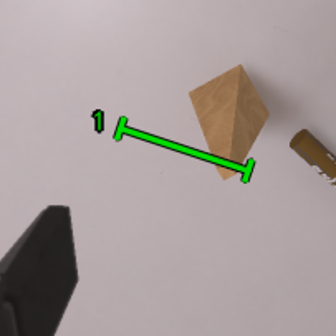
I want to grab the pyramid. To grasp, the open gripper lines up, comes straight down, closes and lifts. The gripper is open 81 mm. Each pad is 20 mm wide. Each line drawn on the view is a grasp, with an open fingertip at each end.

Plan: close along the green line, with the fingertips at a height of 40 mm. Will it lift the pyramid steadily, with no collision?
No
